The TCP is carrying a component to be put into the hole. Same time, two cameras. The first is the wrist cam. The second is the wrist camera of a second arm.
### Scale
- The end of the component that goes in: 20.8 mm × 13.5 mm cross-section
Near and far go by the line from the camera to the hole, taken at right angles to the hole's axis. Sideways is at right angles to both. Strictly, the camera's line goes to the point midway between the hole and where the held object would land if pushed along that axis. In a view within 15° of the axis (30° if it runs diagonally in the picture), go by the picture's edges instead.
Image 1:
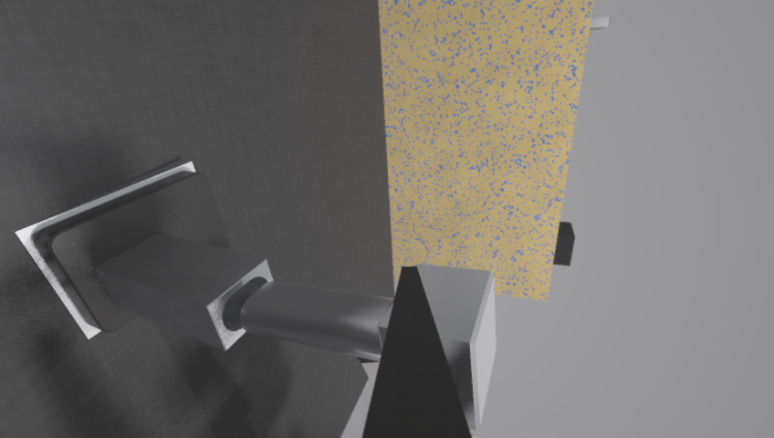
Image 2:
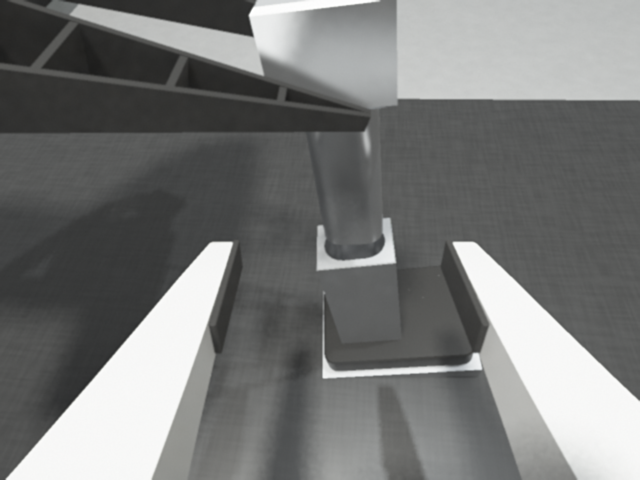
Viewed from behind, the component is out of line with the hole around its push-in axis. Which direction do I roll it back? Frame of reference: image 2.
Counterclockwise

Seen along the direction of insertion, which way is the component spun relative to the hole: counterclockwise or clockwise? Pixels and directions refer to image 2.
It's spun clockwise.

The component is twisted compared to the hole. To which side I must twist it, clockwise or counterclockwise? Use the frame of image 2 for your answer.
Counterclockwise

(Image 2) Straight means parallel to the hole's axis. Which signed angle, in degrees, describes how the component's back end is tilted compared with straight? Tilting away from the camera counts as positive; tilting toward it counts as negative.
+5°

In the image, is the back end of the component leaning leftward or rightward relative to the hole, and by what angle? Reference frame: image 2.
Rightward, 3°

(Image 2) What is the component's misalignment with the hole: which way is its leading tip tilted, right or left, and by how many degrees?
Left, 3 degrees
